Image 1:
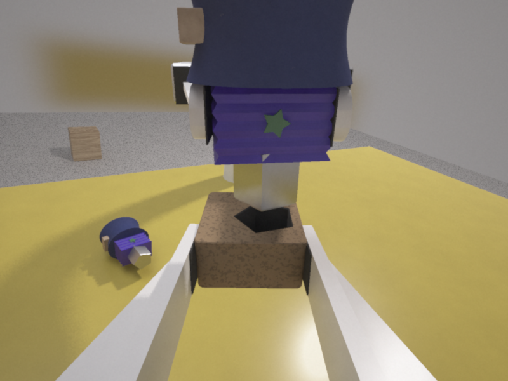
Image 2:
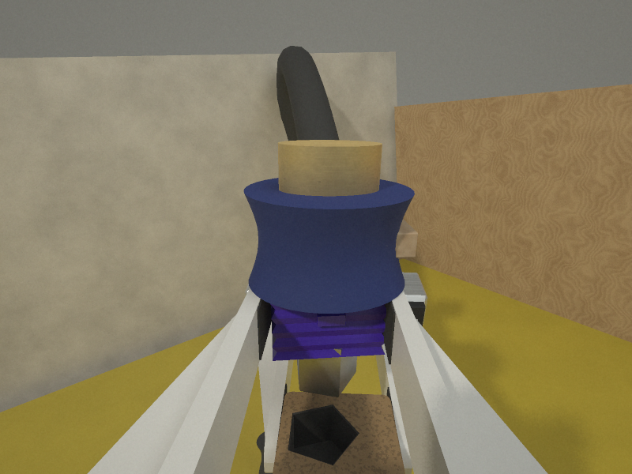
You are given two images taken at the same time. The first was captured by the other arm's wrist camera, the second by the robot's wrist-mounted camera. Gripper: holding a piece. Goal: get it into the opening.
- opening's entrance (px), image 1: x=265, y=216
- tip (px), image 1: x=266, y=197
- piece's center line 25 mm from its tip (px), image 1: x=268, y=136
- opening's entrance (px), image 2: x=321, y=431
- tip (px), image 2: x=324, y=376
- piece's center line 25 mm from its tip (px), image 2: x=325, y=323
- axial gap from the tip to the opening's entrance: 16.2 mm
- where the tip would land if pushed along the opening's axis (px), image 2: x=323, y=407
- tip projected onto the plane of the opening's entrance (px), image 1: x=264, y=230

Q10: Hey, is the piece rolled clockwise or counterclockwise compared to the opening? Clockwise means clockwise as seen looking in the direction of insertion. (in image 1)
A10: counterclockwise

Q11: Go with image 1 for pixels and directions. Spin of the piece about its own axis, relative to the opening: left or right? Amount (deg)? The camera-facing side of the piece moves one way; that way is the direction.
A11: 8 deg right

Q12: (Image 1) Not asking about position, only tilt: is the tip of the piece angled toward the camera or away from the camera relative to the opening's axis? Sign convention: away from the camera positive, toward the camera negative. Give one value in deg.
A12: 0

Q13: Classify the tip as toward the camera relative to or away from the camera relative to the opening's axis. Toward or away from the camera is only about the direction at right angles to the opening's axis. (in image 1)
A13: toward

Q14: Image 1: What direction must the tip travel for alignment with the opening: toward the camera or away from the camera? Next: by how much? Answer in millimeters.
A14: 12.4 mm away

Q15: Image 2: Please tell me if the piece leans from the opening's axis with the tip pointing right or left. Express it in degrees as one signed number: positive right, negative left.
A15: 0
